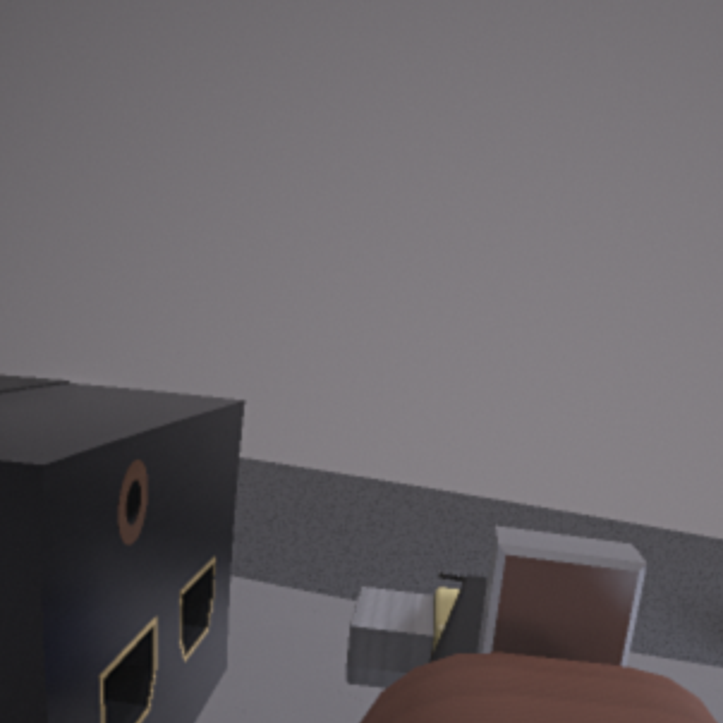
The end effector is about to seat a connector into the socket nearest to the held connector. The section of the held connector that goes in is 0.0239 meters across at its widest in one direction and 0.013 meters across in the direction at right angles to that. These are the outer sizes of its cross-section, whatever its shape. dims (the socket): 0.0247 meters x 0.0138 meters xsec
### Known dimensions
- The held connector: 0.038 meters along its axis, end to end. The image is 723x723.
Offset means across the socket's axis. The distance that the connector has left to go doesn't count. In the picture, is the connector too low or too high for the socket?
It's too low in the picture.
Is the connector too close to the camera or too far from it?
Too close
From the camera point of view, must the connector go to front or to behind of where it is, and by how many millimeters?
To behind, 3.9 mm
